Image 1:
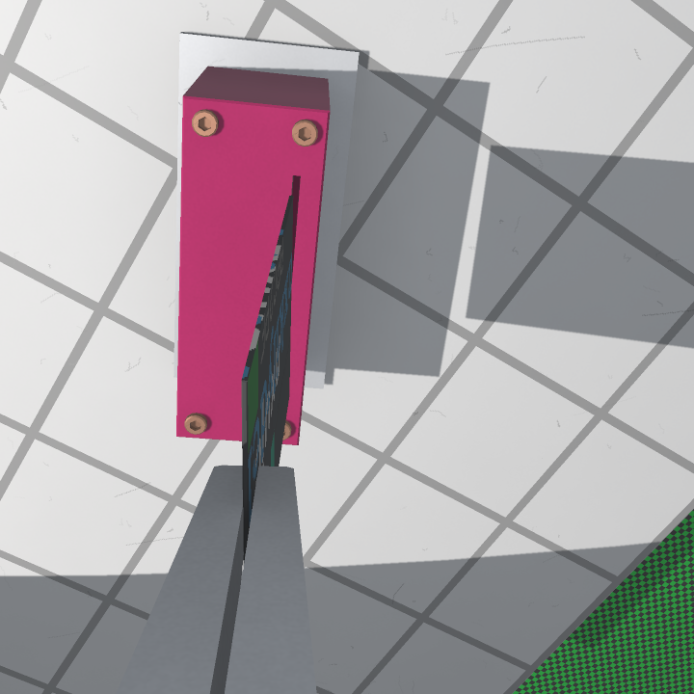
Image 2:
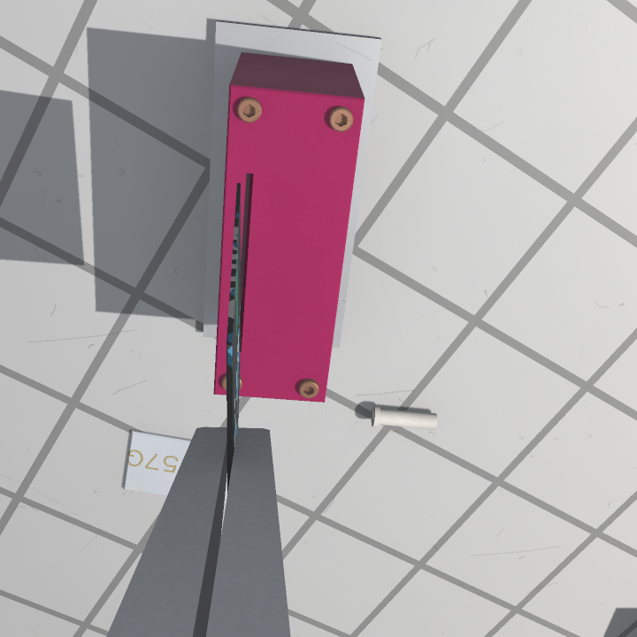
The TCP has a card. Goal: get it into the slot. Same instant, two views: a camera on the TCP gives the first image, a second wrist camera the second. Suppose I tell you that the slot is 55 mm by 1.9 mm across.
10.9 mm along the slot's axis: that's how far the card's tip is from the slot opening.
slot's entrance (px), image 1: (288,281)
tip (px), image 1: (289,301)
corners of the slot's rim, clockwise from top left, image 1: (292,177), (300,177), (284,374), (277,373)
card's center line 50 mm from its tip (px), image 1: (269,409)
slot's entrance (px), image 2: (243,267)
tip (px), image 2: (238,280)
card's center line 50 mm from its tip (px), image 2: (234,376)
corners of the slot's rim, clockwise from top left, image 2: (246,174), (253,175), (241,350), (234,350)
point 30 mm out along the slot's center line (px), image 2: (236,318)
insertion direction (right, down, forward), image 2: [-0.03, -0.47, 0.88]
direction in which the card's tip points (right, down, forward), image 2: [-0.07, -0.45, 0.89]
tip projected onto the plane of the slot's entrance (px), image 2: (241,264)
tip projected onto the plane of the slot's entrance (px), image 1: (290,285)

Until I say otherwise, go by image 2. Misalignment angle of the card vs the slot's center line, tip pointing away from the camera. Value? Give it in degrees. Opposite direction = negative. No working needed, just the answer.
2

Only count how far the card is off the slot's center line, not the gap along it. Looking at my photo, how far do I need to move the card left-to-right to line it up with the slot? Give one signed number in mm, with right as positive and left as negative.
+0.8 mm

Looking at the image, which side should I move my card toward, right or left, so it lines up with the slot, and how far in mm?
Right, 0.8 mm

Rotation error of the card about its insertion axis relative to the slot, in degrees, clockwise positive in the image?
-3

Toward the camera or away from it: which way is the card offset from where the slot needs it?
Toward

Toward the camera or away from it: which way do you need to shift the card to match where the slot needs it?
Away

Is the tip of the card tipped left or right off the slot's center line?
left

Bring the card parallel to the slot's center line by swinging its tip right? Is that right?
yes

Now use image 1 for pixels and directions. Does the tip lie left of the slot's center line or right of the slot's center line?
right

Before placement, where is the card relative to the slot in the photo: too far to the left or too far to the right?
It's too far to the right.
